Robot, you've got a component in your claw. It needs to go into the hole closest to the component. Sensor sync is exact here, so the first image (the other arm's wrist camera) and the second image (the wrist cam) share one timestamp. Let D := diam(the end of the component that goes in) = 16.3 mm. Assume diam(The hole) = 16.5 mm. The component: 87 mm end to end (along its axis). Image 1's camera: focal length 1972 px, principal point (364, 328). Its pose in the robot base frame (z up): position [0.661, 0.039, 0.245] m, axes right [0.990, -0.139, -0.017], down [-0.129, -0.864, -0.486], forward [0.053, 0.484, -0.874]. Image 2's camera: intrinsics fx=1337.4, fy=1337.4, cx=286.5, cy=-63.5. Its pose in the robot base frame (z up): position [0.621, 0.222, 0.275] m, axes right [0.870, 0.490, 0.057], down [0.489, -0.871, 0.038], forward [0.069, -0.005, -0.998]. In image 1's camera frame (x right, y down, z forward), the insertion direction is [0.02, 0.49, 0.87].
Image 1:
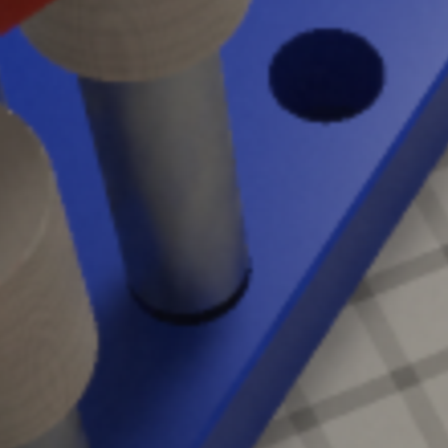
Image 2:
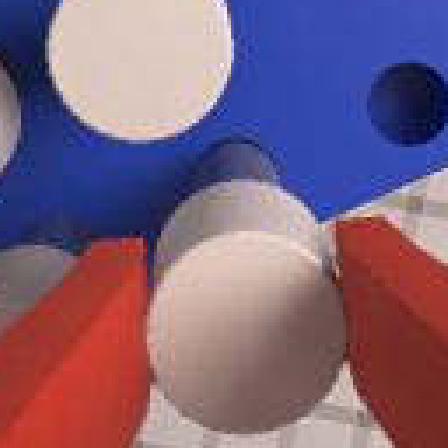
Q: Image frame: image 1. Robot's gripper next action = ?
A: It's lined up and straight, so push it straight in.
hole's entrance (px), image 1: (189, 271)
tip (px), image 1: (186, 259)
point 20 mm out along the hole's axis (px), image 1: (174, 189)
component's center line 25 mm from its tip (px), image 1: (165, 151)
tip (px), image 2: (235, 184)
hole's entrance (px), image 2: (235, 181)
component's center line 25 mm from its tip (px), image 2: (237, 215)
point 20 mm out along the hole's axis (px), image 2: (237, 205)
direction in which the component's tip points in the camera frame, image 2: [-0.06, -0.03, 1.00]
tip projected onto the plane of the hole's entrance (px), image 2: (235, 180)
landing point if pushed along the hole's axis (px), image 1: (188, 271)
